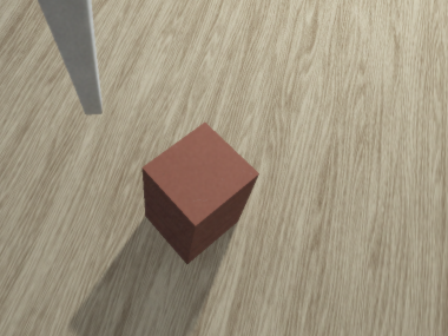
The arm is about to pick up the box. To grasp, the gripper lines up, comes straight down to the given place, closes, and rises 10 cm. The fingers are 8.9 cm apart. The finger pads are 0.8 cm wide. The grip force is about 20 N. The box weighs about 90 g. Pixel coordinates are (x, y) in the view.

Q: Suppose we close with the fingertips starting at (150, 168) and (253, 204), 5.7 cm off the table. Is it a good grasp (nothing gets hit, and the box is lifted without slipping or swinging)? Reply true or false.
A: true
